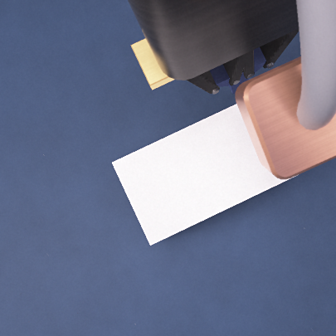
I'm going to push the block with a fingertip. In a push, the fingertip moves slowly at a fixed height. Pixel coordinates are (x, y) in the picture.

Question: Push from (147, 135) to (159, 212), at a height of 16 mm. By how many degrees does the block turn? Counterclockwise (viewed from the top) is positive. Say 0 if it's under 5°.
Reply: 41
